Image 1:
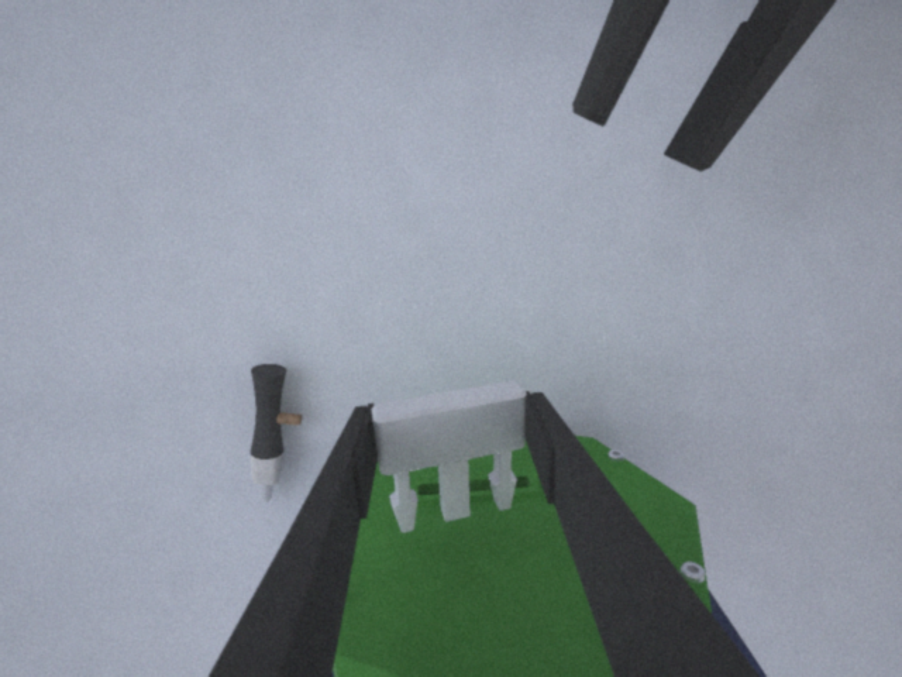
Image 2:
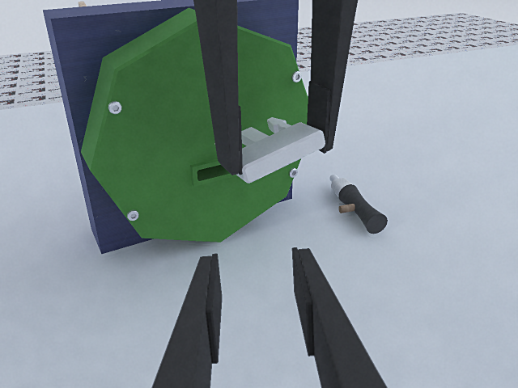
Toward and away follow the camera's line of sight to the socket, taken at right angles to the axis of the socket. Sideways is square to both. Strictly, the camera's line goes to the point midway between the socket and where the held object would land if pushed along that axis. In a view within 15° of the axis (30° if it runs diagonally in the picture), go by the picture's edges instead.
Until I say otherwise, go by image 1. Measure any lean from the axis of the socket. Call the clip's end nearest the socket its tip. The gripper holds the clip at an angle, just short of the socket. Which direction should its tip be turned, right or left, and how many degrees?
Right, 2 degrees
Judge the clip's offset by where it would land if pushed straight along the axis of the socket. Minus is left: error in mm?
-6.4 mm
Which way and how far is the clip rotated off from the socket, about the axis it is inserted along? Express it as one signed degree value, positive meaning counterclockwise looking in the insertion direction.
+12°
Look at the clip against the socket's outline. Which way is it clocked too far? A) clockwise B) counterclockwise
B
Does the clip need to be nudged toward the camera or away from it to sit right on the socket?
Away from it
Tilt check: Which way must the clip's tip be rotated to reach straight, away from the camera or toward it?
The tip must be rotated 6° toward the camera.
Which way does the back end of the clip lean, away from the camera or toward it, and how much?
Toward the camera, 6 degrees.
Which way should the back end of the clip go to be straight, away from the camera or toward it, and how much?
Away from the camera, 6 degrees.
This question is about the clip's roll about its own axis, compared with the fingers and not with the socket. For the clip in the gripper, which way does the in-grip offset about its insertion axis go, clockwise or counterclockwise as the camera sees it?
counterclockwise
